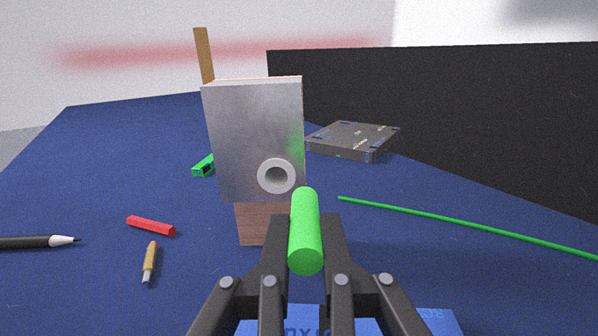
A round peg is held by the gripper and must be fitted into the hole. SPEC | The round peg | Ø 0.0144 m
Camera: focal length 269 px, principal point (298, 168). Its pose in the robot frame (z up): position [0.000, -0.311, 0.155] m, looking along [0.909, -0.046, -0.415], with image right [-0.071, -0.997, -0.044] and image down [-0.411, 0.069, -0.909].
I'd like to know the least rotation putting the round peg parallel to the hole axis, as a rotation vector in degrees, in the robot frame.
[0, 0, 0]
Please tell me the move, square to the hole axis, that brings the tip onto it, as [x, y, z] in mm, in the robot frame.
[1.5, 18.1, 1.0]
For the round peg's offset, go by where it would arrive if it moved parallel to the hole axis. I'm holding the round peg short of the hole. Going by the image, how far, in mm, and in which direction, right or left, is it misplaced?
18.2 mm, right
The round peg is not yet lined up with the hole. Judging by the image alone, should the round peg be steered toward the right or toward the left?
Toward the left
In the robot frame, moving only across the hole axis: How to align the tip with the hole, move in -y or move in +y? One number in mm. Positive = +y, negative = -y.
18.1
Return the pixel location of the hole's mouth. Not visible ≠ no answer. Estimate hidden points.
(276, 177)
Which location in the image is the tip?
(304, 197)
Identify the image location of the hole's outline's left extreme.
(264, 175)
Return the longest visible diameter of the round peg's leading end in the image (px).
26 px
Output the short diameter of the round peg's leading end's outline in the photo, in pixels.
22 px
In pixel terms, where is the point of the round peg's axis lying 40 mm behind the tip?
(305, 246)
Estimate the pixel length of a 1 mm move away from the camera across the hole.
1.4
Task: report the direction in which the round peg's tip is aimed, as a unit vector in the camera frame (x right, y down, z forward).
[0.01, -0.42, 0.91]
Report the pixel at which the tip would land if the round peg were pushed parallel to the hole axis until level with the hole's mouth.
(304, 177)
